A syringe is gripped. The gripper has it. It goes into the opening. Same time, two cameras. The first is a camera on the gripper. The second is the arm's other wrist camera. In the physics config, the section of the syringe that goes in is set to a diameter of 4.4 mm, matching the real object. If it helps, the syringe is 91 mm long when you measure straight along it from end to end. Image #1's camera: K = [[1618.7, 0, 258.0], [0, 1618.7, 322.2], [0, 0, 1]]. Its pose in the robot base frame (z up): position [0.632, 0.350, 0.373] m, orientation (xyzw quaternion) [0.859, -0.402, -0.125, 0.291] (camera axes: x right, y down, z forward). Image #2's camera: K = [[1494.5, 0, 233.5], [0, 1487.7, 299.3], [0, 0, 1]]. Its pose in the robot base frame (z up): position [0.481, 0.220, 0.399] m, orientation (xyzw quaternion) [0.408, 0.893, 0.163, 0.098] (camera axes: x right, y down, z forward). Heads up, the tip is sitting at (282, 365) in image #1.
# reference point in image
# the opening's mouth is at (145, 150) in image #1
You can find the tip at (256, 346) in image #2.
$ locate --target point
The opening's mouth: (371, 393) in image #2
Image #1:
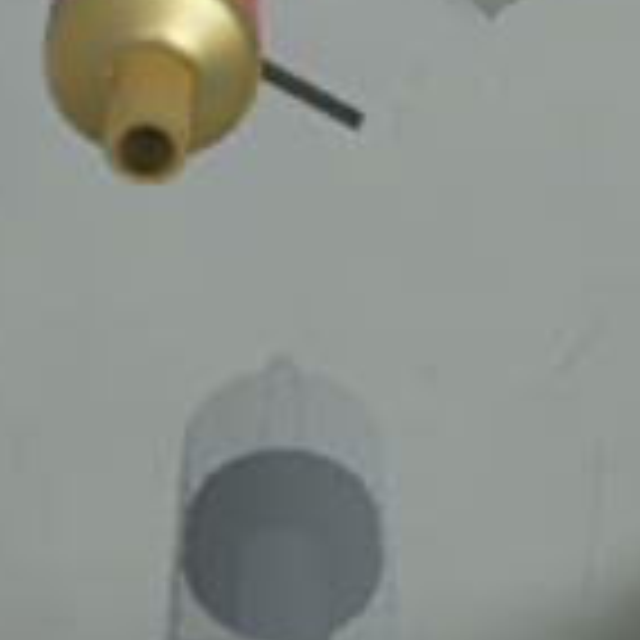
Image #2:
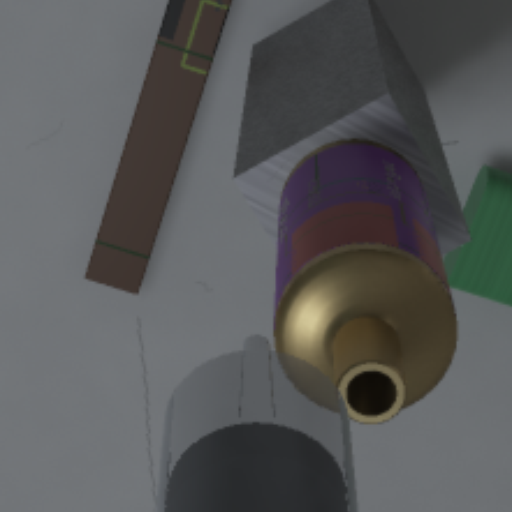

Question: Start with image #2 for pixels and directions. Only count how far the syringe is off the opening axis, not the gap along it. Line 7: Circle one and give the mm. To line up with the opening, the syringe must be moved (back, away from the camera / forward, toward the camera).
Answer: Back, away from the camera, 17.6 mm
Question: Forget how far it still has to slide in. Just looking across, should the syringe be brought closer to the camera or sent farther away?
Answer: farther away
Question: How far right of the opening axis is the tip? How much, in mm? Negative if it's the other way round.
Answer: -15.7
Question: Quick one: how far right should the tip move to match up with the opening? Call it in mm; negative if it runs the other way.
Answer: 15.7
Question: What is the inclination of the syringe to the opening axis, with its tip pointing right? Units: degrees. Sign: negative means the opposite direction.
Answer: -1
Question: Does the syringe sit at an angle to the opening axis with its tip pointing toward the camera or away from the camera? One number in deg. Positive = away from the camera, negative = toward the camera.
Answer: -8
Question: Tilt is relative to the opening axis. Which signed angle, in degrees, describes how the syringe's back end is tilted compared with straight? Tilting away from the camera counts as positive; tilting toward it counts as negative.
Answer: +8°
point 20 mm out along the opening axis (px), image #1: (139, 240)
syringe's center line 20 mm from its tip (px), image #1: (282, 459)
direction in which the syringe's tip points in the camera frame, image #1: [0.01, -0.49, 0.87]
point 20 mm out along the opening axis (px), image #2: (377, 456)
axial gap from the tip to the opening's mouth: 22.0 mm
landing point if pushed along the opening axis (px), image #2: (260, 285)
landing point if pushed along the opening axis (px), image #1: (277, 261)
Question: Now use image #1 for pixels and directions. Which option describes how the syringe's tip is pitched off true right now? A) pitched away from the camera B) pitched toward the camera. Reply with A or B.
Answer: A
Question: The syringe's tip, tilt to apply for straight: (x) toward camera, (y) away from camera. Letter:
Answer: x
